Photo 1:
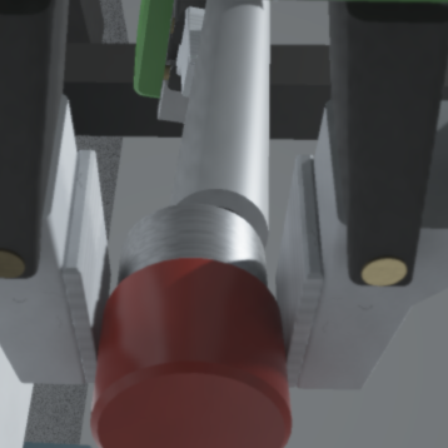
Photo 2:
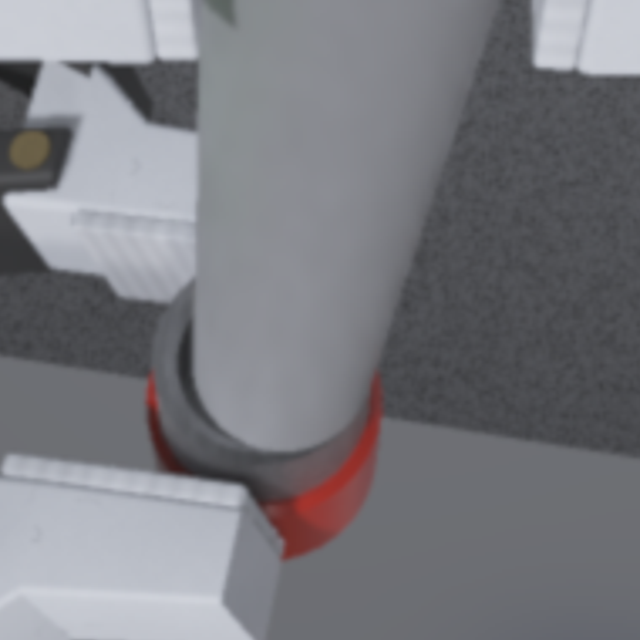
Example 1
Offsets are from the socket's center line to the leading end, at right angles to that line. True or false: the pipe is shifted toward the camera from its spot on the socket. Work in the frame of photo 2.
True
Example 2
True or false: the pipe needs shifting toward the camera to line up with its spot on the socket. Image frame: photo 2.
False
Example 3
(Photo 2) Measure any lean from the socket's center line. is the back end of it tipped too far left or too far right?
right
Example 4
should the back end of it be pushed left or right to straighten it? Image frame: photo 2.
left
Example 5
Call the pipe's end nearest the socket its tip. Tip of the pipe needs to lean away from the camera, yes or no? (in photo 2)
No
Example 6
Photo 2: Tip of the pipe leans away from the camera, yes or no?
Yes
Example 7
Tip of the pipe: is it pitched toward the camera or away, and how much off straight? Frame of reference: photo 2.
Away, 5°
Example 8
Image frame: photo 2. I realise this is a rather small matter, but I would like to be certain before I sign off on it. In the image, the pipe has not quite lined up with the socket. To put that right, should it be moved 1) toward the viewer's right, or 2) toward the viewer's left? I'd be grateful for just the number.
2
